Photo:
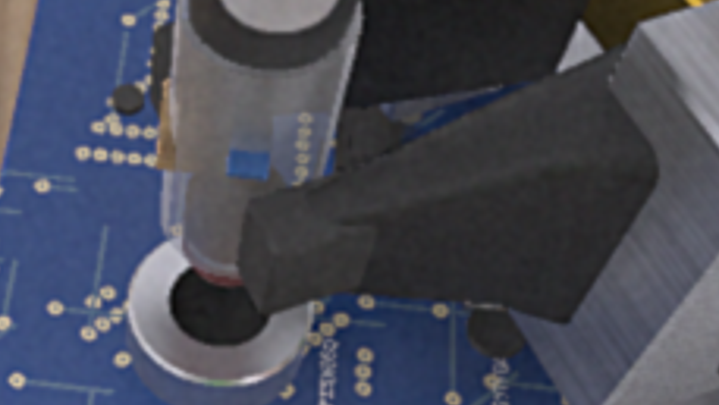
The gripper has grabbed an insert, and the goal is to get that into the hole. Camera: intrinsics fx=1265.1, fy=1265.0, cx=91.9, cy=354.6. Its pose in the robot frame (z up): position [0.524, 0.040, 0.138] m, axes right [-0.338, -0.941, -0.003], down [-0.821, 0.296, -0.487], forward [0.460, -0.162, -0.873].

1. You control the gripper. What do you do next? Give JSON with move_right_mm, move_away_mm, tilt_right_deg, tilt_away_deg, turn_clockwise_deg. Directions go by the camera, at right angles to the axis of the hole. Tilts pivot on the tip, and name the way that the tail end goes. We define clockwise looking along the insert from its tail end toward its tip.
{"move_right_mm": 0.0, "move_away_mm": 0.0, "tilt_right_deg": 0, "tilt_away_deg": 0, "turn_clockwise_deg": 0}
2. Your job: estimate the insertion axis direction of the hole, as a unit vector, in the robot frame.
[0.00, 0.00, -1.00]
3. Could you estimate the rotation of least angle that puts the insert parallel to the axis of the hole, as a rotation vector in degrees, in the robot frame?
[0, 0, 0]
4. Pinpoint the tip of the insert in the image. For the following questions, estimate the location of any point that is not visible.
(228, 253)
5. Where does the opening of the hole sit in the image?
(220, 302)
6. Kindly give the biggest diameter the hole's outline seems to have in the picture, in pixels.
105 px
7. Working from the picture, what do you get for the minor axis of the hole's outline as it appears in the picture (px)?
88 px
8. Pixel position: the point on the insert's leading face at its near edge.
(223, 286)
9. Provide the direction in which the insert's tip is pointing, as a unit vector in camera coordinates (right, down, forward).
[0.00, 0.49, 0.87]
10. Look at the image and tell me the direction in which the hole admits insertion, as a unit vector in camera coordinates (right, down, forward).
[0.00, 0.49, 0.87]
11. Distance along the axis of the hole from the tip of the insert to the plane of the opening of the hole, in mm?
9.1 mm
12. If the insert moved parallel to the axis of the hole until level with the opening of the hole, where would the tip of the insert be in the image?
(221, 302)
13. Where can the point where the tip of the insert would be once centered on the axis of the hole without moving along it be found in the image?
(228, 253)
